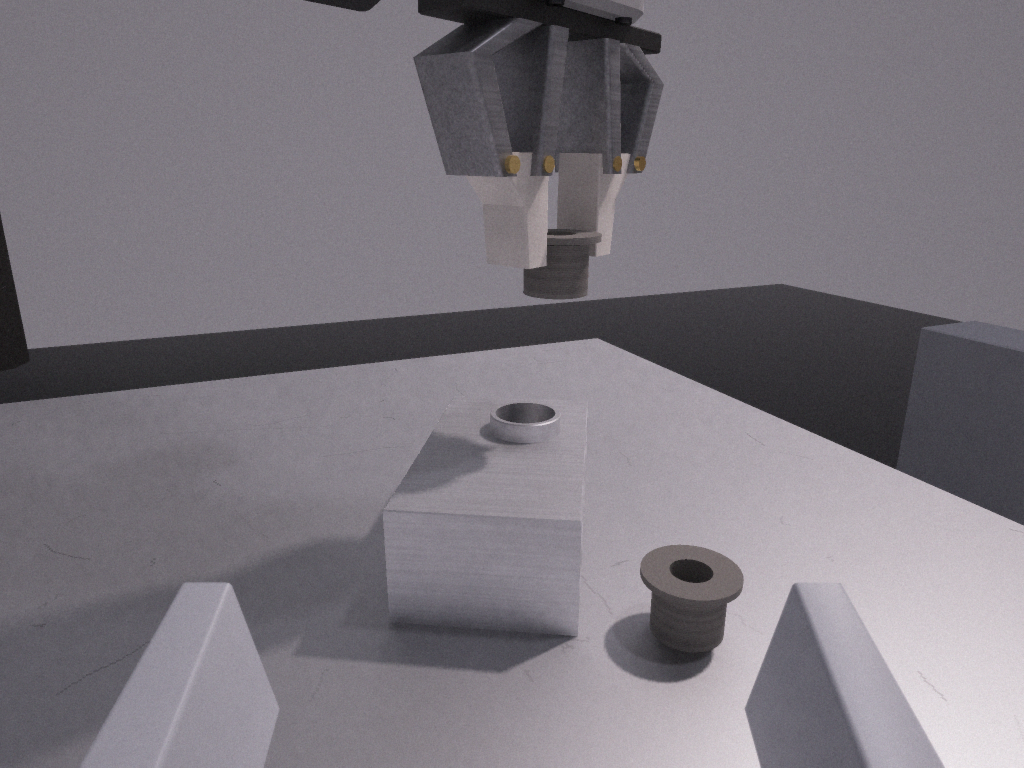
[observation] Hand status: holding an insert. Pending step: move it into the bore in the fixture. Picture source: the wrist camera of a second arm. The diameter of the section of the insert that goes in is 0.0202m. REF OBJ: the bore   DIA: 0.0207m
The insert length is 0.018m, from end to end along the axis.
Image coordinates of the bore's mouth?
[525, 412]
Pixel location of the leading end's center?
[555, 293]
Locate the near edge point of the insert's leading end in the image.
[555, 299]
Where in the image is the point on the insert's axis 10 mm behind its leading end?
[556, 261]
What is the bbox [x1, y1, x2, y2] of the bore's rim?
[495, 402, 555, 423]
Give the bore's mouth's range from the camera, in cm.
24.4 cm
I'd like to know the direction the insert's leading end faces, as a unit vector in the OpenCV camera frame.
[-0.01, 0.95, 0.31]
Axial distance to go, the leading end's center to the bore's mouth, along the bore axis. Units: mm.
43.4 mm
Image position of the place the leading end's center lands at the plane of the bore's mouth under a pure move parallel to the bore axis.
[553, 422]
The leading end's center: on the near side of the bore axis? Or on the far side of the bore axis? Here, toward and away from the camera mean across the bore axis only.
near side
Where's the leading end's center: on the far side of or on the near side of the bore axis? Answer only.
near side
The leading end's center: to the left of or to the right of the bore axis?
right
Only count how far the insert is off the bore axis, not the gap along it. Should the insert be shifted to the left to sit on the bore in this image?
Yes
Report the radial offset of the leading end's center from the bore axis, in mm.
13.1 mm
